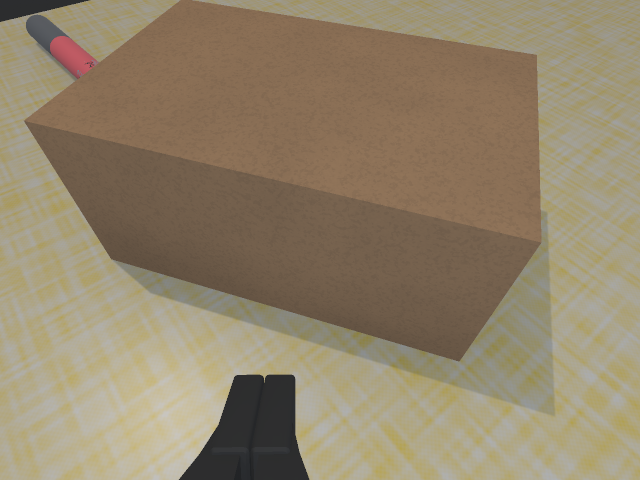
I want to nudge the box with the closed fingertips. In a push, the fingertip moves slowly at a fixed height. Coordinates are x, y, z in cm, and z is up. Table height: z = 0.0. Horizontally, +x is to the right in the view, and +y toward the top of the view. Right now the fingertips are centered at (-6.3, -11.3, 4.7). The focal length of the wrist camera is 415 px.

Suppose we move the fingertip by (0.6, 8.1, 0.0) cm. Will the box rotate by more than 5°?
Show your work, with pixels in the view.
The push goes from (265, 402) to (301, 159).
In the view, it goes mostly up.
The center of mass is at (308, 164). Projected to the push's height, it's at (308, 136).
The push's line passes through the center of mass.
Pushing up, through the center of mass, slides it with almost no turn.
Answer: No

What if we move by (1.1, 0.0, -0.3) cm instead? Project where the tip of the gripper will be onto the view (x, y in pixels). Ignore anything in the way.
(317, 407)

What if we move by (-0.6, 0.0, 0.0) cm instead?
(240, 401)
